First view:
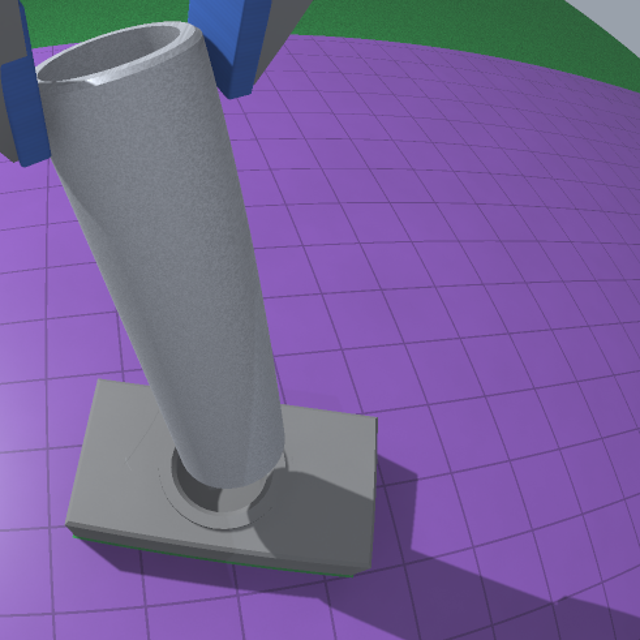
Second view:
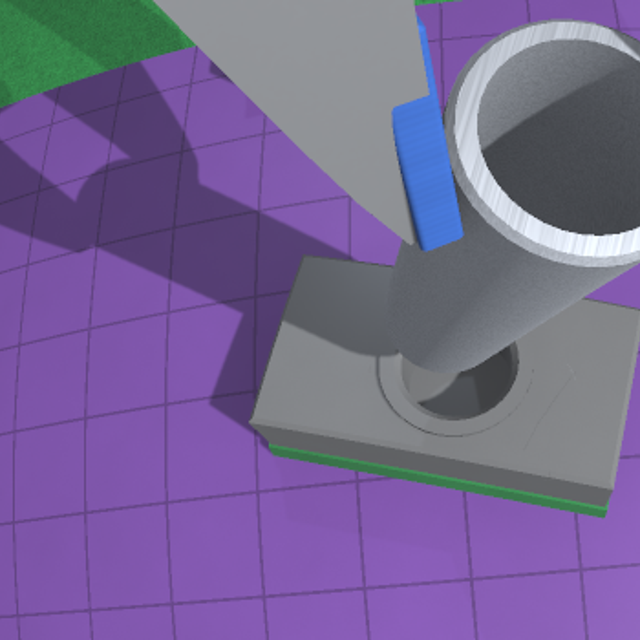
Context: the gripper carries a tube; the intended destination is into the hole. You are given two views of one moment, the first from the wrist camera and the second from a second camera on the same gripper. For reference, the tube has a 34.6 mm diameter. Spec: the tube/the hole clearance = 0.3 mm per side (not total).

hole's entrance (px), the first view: x=222, y=465
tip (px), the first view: x=231, y=441
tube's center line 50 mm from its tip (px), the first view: x=200, y=333
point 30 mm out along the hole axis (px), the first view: x=230, y=439
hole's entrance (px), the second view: x=455, y=361
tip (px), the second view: x=446, y=311
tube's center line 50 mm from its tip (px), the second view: x=478, y=268
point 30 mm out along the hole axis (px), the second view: x=447, y=319
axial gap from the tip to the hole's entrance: 32.0 mm
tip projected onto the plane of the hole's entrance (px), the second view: x=455, y=356
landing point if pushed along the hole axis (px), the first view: x=223, y=469
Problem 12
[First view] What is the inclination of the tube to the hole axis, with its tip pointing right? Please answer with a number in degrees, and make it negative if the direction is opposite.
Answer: 18
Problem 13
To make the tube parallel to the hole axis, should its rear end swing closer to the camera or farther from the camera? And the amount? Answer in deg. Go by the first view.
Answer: closer, 10°
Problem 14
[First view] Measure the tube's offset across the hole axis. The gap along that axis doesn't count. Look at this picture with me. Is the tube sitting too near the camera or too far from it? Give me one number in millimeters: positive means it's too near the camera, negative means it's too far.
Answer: +1.4 mm
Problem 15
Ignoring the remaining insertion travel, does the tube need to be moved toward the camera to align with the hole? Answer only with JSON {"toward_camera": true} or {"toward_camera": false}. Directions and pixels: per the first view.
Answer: {"toward_camera": false}
